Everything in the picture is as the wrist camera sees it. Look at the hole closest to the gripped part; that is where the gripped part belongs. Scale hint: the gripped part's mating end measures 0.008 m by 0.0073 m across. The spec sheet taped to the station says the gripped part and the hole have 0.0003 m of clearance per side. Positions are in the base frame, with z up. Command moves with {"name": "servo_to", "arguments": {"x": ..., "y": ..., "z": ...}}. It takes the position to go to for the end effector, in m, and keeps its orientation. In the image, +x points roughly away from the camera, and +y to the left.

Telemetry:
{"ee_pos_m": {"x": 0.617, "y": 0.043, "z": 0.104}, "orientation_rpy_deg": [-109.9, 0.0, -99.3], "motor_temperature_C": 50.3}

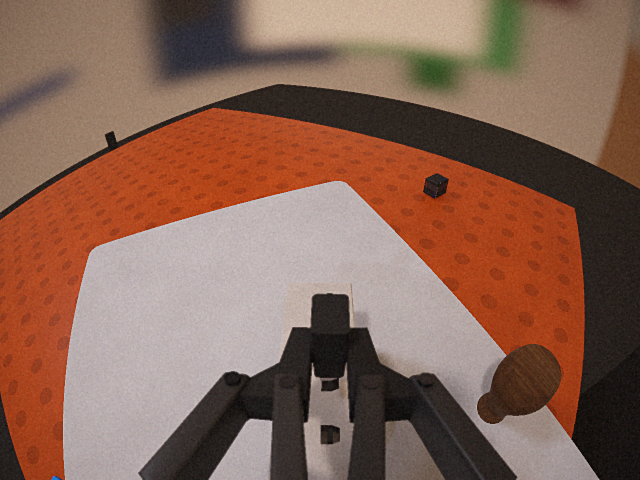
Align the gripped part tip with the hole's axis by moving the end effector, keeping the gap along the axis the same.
{"name": "servo_to", "arguments": {"x": 0.616, "y": 0.043, "z": 0.104}}
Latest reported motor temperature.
50.3 C
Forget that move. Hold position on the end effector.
{"name": "servo_to", "arguments": {"x": 0.617, "y": 0.043, "z": 0.104}}
